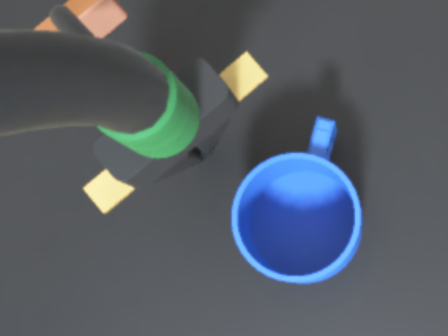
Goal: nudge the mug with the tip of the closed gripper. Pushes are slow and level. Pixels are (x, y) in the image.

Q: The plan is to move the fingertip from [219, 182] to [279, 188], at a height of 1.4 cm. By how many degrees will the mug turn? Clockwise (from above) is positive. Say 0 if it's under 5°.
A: 21
